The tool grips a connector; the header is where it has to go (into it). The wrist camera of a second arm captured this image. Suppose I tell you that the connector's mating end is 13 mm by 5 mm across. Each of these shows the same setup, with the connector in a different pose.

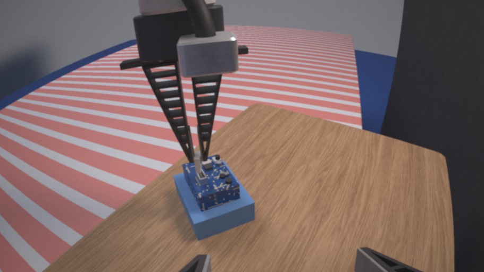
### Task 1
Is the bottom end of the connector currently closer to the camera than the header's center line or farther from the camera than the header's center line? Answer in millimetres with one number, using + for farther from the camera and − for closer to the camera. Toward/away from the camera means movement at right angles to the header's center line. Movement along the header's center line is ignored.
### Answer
-0.4

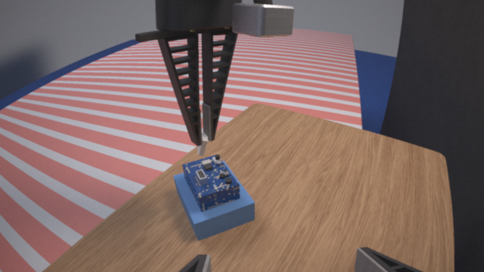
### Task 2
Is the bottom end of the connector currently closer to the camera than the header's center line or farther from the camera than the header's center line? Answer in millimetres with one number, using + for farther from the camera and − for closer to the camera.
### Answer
0.6

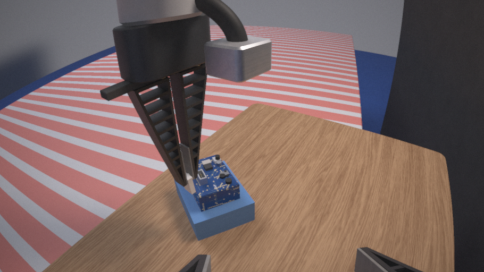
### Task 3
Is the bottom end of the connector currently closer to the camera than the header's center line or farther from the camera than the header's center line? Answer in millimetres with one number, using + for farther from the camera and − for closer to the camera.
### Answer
-27.5
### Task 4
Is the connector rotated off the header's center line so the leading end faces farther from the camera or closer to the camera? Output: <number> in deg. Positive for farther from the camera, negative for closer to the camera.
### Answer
-2

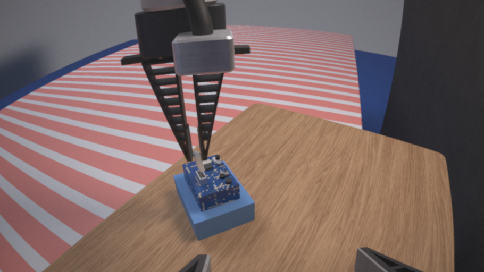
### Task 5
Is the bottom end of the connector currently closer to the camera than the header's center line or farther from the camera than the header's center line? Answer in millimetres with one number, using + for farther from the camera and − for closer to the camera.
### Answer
-3.4
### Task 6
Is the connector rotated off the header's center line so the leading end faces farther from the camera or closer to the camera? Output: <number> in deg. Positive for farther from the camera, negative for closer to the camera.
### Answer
-7

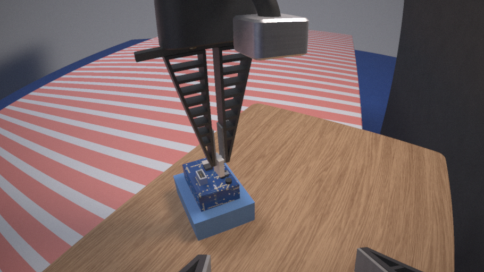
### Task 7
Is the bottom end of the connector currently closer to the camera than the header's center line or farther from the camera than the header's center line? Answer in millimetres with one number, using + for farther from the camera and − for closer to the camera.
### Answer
-27.6
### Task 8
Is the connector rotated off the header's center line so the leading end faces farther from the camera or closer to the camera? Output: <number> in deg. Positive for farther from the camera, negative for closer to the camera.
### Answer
0

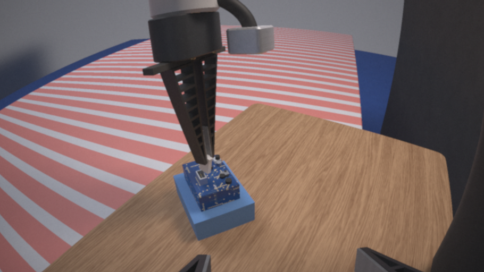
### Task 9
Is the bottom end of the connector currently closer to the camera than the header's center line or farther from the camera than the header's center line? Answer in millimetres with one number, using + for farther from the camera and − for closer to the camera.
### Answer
3.6
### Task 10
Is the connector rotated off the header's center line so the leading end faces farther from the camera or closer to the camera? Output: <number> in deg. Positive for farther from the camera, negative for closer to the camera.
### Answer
-1

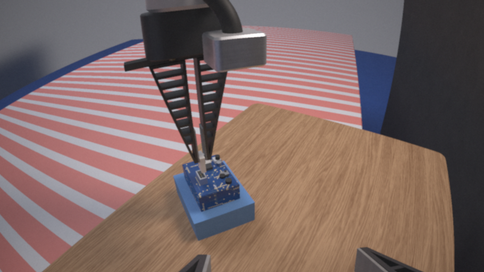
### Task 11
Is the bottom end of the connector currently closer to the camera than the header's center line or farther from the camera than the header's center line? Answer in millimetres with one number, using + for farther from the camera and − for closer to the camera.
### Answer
-1.9
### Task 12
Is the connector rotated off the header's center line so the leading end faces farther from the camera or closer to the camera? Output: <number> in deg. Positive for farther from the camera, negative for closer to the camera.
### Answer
0

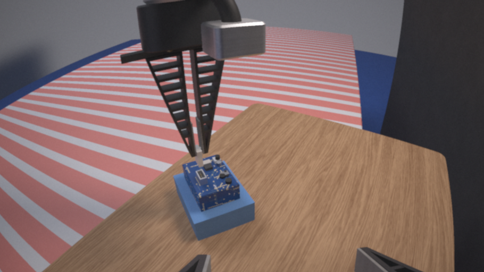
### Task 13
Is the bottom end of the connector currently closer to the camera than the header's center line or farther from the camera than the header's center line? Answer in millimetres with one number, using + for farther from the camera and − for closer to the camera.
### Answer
0.0
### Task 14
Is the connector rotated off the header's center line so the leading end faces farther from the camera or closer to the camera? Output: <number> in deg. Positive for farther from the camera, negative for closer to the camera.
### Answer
0
